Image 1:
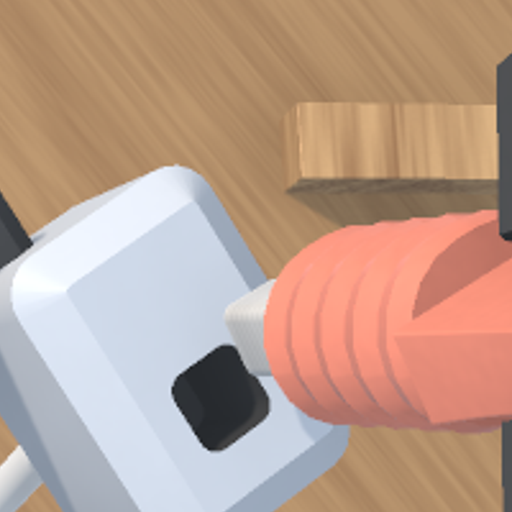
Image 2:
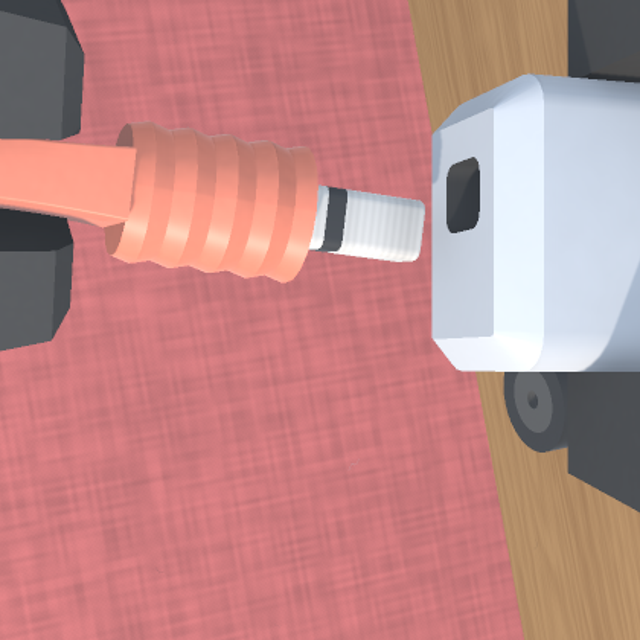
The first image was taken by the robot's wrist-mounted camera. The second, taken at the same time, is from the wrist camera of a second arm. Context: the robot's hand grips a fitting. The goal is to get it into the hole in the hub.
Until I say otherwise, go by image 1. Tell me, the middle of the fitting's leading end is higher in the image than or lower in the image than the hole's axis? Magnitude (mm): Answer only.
Higher, 3.6 mm
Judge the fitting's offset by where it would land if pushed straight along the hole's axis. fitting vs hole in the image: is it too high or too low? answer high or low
high
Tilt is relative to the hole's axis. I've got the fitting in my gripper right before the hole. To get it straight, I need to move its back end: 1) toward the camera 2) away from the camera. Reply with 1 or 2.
1
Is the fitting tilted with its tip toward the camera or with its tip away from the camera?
It's tilted 3° with its tip toward the camera.
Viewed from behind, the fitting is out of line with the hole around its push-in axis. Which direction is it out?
Clockwise
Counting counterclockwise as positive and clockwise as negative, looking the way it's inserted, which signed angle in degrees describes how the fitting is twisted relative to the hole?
-4°
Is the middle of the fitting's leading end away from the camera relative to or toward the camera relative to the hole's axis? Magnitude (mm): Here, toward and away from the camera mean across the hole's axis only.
Away, 2.3 mm
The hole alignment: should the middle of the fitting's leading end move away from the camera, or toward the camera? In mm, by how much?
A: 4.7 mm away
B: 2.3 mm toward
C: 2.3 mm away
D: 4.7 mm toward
B
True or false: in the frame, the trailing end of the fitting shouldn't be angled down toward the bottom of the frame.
True
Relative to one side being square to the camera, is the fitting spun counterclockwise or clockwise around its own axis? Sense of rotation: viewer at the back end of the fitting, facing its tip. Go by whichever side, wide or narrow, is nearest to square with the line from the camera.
Counterclockwise
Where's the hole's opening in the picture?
(221, 398)
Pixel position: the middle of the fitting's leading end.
(265, 327)
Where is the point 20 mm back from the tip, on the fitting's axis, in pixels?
(471, 322)
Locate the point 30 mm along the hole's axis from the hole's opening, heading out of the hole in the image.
(510, 359)
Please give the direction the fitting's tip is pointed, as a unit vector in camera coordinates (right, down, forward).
[-0.37, -0.09, 0.93]
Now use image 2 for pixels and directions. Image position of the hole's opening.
(462, 196)
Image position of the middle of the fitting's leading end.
(410, 232)
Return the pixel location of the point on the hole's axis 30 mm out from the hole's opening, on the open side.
(52, 176)
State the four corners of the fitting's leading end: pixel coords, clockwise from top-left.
(402, 203), (427, 200), (419, 261), (394, 262)
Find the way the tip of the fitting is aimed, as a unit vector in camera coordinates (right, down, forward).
[0.95, 0.10, 0.29]
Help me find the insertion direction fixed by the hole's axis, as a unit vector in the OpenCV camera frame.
[0.96, 0.00, 0.29]
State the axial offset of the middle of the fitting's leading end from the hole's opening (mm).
2.5 mm
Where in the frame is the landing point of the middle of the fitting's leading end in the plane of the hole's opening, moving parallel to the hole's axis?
(440, 233)
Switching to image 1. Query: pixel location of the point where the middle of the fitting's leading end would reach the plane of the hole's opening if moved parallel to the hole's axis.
(246, 331)
